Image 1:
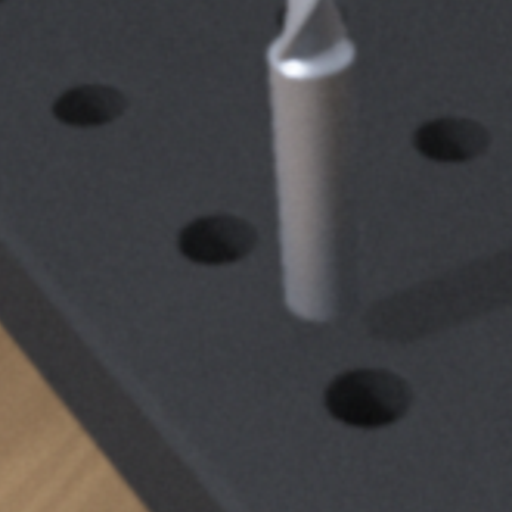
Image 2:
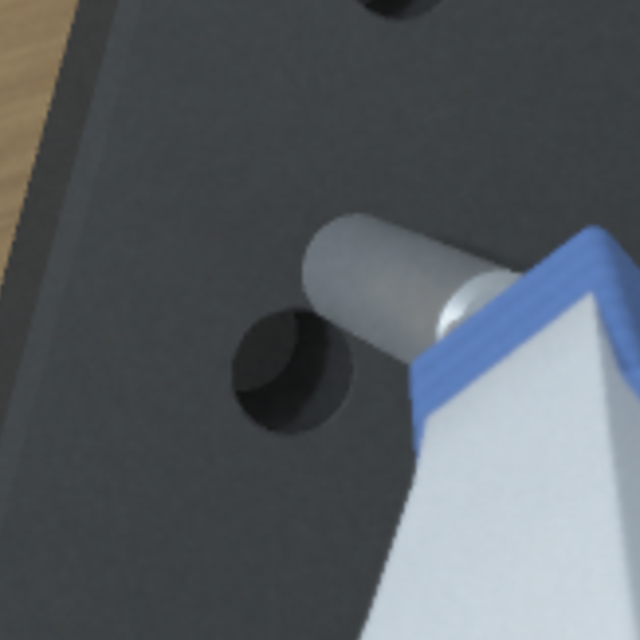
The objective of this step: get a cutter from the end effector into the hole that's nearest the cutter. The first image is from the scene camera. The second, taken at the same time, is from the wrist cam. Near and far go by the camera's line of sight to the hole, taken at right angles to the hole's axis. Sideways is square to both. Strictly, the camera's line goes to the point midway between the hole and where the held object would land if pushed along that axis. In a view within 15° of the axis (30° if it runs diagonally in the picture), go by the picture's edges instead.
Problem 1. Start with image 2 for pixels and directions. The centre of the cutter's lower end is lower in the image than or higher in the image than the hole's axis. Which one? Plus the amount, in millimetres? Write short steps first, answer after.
Leading end at [352, 269], hole at [294, 372]
Gap along the axis ≈ 6.3 mm
Pushed straight in, it lands at [330, 257]
Its miss has a component of 116.7 px toward the top of the picture
Scale that way ≈ 13.61 px/mm
Offset = 116.7 / 13.61 = 8.6 mm
Final answer: 8.6 mm higher

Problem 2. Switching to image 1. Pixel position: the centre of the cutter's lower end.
[324, 301]

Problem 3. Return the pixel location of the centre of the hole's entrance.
[369, 395]

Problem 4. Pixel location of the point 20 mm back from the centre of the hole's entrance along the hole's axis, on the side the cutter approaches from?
[359, 244]

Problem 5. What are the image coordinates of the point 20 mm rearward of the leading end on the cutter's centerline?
[316, 143]

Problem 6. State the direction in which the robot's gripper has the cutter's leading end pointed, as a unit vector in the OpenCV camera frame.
[0.03, 0.75, 0.66]

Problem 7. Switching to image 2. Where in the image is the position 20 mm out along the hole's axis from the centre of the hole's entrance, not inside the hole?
[367, 425]

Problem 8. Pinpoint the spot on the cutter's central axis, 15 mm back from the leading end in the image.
[418, 299]

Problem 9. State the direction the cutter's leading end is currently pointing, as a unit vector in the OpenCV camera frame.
[-0.32, 0.02, 0.95]

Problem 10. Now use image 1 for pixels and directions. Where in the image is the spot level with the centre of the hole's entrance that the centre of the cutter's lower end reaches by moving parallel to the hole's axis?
[328, 347]
